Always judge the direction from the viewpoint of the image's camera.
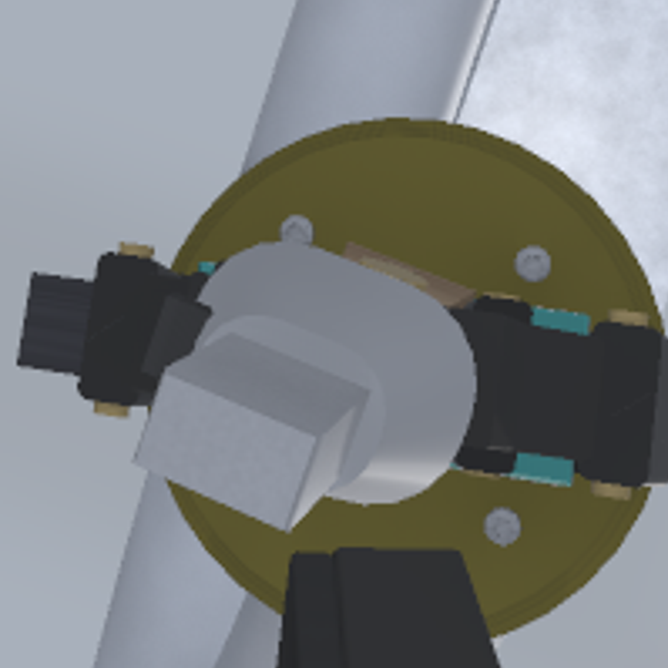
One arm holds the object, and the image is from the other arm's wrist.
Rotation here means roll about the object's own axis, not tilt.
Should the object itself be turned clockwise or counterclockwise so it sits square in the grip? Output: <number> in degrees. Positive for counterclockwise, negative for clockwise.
14
